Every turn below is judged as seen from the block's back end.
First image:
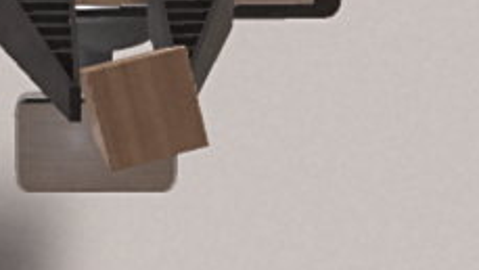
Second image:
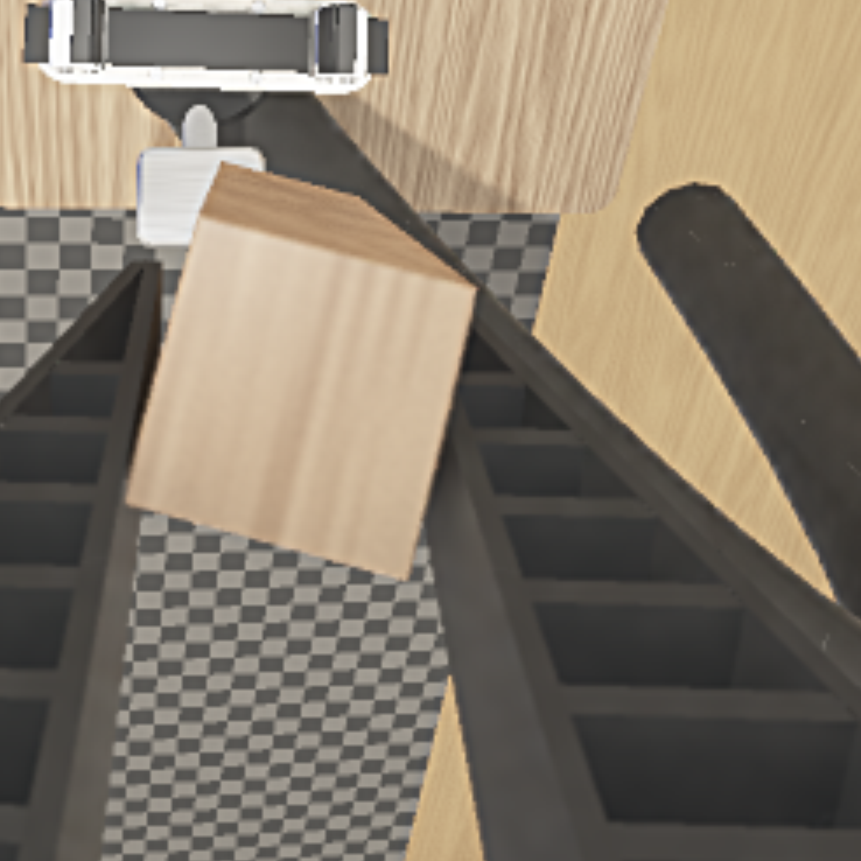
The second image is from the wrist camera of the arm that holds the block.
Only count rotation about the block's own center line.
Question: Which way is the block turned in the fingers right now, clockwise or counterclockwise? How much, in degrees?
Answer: 13.2° clockwise
